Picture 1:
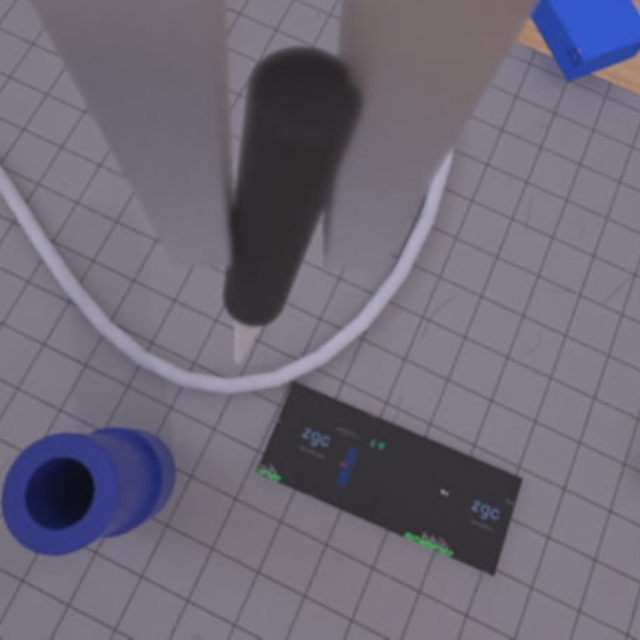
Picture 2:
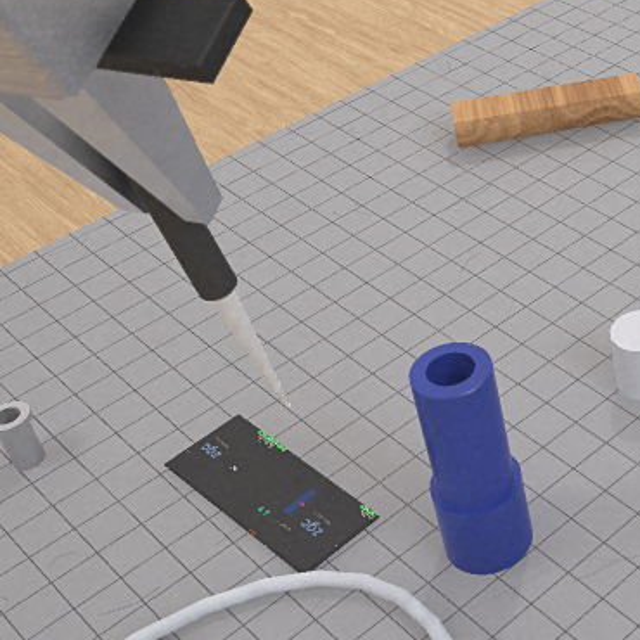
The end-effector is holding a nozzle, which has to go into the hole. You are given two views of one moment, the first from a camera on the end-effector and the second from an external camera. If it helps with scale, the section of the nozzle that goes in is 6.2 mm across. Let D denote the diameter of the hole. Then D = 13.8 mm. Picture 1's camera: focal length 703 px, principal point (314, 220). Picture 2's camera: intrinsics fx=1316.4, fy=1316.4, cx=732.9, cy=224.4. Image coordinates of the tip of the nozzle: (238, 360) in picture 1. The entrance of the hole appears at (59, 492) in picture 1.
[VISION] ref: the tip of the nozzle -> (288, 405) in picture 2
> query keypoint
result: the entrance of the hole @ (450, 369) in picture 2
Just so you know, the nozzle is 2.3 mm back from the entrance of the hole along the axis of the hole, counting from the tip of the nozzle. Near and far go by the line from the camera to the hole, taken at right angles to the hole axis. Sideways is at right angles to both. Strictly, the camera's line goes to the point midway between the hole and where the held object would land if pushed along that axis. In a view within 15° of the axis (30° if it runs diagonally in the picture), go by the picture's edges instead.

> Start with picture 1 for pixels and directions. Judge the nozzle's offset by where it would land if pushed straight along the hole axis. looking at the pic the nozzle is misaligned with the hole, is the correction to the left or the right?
to the left
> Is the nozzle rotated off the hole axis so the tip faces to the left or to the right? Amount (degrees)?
Left, 6 deg
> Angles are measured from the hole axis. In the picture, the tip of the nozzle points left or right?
left
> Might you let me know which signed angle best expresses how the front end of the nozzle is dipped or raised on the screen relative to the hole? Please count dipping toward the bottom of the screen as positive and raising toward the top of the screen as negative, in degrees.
+6°
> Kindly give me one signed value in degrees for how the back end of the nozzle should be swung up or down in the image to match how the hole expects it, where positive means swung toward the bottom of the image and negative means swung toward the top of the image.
+6°
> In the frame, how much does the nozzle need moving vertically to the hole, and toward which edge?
26.1 mm, toward the bottom edge
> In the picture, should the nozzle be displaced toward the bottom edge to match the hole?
Yes
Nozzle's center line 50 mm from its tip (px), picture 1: (257, 285)
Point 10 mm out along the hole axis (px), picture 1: (44, 496)
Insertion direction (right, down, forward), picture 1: [-0.05, 0.30, 0.95]
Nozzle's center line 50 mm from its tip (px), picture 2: (209, 272)
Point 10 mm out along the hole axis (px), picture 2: (444, 342)
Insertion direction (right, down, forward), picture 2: [0.04, 0.80, 0.60]
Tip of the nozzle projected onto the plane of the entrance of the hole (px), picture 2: (290, 412)
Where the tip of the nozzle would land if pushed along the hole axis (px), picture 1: (238, 362)
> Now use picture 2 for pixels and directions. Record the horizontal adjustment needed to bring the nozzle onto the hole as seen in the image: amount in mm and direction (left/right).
43.5 mm right
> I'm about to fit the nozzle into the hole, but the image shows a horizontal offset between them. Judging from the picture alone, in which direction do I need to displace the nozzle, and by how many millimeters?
Right, 43.5 mm.
